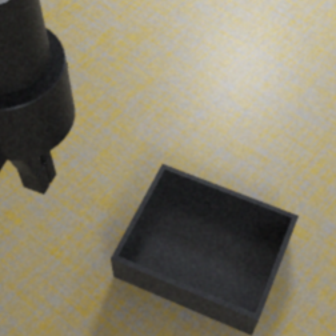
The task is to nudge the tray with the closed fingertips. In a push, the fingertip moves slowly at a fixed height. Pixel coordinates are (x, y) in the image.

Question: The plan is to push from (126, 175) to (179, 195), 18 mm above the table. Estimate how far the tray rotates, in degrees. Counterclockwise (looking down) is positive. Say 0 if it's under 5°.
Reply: -10
